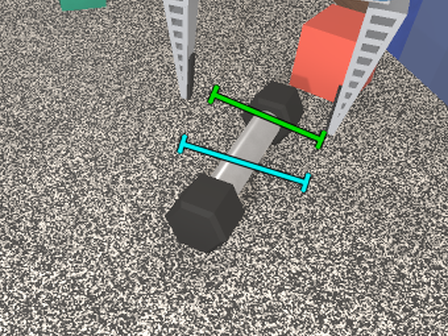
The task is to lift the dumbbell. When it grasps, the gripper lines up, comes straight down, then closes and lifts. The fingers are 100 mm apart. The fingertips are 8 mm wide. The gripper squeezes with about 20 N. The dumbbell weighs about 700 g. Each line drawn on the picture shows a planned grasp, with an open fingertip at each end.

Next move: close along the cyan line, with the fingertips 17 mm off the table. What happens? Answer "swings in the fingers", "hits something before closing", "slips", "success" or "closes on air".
success
